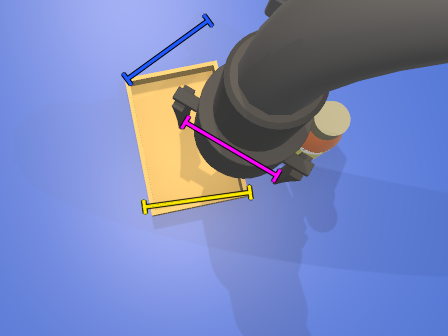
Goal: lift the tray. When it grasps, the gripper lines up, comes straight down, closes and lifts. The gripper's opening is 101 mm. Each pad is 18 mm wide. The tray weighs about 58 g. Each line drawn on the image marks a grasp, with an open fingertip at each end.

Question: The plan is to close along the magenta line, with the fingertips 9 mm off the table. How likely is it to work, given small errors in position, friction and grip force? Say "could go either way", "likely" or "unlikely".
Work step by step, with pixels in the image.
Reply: Open fingertips: (185, 122) and (276, 175)
Way in: clear.
The fingers overlap it by 10 mm from their tips.
Width at the pads: 21 mm
Once gripped, the pads press on it head-on.
Weight: about 58 g
Center of mass: (184, 138), 49 mm horizontally from the middle of where it's gripped
The pads can hold that.
Answer: likely
